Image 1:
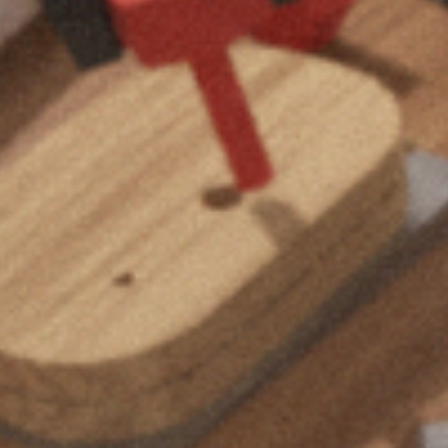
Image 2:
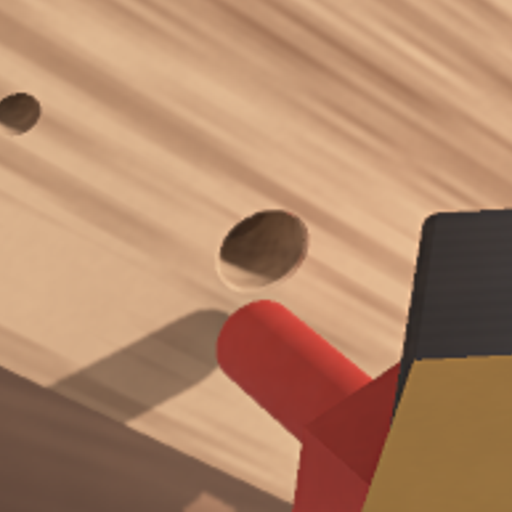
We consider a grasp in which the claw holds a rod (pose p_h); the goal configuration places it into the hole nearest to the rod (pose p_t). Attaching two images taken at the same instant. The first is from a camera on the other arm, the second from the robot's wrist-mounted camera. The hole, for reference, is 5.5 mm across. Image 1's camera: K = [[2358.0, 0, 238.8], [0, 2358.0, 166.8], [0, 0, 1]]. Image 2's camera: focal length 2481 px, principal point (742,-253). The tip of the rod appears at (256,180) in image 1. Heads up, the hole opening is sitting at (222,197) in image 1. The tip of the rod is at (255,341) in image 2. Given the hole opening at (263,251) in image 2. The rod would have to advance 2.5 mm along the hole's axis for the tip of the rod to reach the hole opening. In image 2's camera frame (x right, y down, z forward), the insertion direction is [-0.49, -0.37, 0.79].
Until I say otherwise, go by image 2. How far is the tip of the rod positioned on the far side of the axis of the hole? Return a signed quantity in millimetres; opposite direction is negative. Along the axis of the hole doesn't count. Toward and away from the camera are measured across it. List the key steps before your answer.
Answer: Image 2: leading end at (255,341), hole at (263,251)
Image 1: leading end at (256,180), hole at (222,197)
Let g be the gap along the axis, d the offset away from image 2's camera, and s the offset to the right in image 2
s ≈ -3.1 mm
In image 2 it looks 4.3 mm out along the axis: 0.63 g + 0.78 d + 0.01 s = 4.3
In image 1 it looks 4.5 mm across the axis (right is positive): 0.92 d - 0.4 s = 4.5
Solving: g = 2.5 mm, d = 3.5 mm
=> +3.5

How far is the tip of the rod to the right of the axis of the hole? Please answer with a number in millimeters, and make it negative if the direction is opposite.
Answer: -3.1

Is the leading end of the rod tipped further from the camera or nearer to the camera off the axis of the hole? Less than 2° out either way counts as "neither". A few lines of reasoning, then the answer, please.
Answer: Leading end at (255,341)
10 mm back along its center line: (330,405)
If it were straight, that would be at (314,438)
The difference has a component of 15.8 px nearer to the camera
At about 12.77 px/mm, that's 15.8 / 12.77 = 1.2 mm
Its back end leans asin(1.2 / 10) = 7° that way, so its leading end points further from the camera
=> further

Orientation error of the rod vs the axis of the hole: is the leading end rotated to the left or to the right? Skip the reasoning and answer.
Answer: left
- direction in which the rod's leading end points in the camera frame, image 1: [0.33, 0.83, 0.45]
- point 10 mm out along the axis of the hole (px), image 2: (321,343)
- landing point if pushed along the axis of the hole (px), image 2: (242,318)
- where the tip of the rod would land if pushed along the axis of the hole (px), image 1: (258,197)

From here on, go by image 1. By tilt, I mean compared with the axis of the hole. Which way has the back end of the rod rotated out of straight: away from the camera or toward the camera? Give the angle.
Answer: Away from the camera, 6°

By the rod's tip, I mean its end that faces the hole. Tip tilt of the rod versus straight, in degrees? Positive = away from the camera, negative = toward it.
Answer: -6°
